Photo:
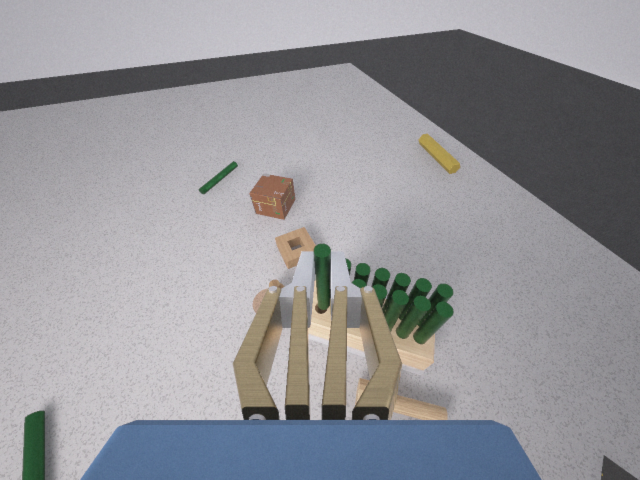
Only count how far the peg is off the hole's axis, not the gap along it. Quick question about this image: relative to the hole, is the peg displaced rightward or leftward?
It's displaced rightward.
